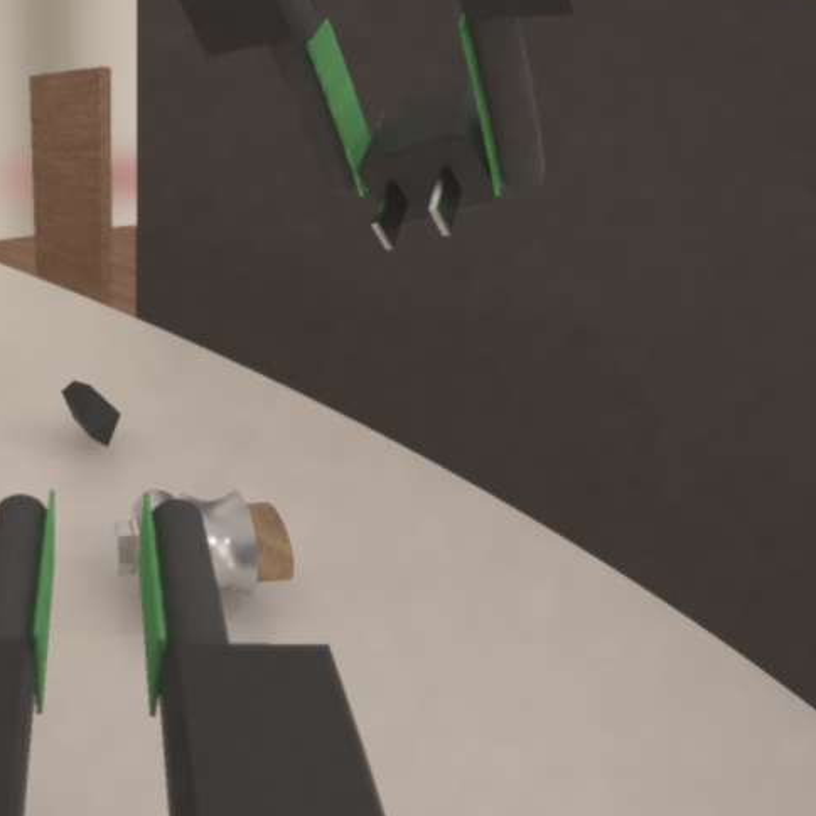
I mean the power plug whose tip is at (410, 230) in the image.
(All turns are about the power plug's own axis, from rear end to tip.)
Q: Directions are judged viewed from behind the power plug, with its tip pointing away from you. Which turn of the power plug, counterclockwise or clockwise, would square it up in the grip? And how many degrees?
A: counterclockwise, 15°
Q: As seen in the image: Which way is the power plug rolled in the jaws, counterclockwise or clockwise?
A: counterclockwise
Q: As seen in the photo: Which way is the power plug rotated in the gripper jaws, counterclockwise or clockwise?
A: counterclockwise
